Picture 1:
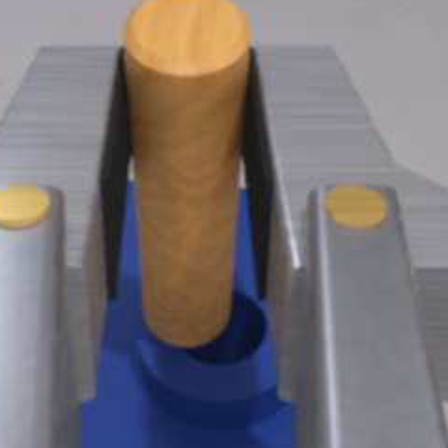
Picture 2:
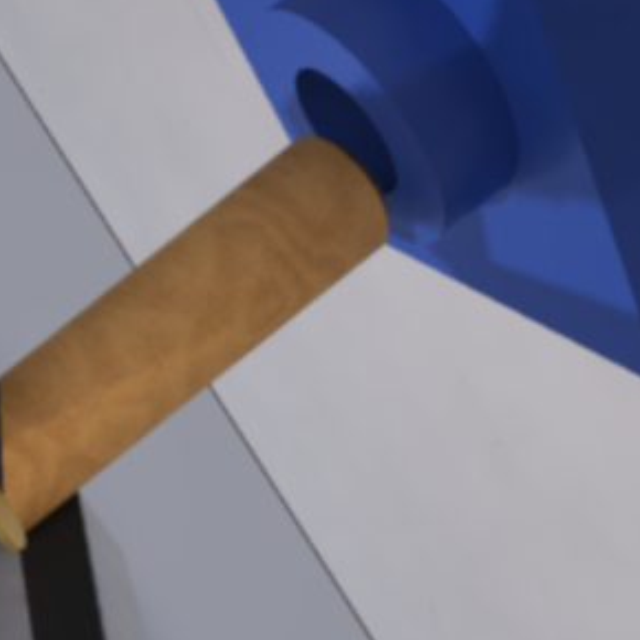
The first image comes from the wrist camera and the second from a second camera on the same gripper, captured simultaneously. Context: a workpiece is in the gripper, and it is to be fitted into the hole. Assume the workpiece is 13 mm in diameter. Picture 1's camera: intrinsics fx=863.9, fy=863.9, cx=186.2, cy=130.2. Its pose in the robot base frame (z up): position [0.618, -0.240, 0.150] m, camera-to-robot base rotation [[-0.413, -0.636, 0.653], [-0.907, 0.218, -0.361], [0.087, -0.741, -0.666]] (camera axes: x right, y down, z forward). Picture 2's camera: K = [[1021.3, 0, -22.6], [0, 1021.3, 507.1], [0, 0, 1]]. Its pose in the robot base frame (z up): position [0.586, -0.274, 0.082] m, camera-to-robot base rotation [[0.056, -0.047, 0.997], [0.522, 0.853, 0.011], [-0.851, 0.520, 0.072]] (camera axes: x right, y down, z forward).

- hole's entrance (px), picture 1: (220, 325)
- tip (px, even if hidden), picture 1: (186, 310)
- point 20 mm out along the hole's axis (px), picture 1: (215, 234)
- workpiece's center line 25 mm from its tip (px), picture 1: (186, 211)
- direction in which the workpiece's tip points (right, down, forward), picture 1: [0.00, 0.66, 0.75]
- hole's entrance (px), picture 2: (344, 132)
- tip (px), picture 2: (345, 188)
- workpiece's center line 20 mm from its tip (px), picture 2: (178, 321)
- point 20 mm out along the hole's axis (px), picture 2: (167, 276)
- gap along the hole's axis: 1.9 mm
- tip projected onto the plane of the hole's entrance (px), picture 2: (362, 174)
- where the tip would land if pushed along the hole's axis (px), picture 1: (187, 318)
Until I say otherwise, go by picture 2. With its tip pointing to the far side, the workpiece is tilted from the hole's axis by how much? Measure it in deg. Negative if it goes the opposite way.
8.5
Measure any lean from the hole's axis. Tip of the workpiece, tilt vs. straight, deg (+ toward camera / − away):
-8.5°
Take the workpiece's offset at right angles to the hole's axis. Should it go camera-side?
Yes.
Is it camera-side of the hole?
No.
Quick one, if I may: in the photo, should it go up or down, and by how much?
Up, 4.0 mm
